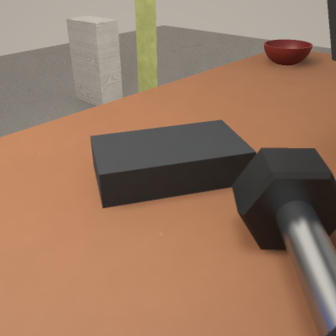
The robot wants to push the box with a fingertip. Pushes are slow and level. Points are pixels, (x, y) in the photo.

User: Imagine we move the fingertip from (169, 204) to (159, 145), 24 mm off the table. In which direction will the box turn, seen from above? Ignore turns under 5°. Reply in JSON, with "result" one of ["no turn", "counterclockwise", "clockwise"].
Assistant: {"result": "clockwise"}
